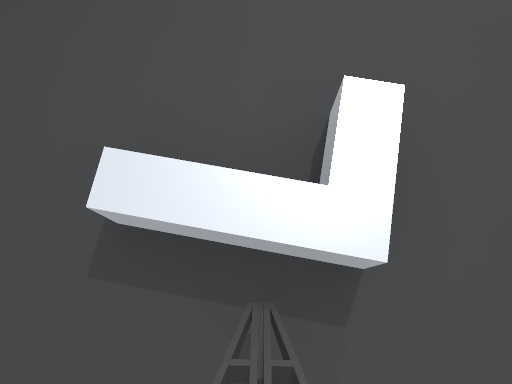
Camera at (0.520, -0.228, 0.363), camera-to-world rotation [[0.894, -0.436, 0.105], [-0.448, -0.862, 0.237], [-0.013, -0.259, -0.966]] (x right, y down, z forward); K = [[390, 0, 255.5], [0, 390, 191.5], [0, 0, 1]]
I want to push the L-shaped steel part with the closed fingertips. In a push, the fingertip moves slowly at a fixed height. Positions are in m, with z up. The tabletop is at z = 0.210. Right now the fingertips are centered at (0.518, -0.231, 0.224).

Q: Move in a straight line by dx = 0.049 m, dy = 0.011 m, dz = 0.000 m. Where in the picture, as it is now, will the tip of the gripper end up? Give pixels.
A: (368, 216)

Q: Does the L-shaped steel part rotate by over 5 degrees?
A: Yes.

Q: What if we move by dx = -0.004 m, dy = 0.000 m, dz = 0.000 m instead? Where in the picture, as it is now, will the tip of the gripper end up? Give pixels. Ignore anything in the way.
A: (251, 312)

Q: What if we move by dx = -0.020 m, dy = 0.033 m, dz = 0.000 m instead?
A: (170, 248)
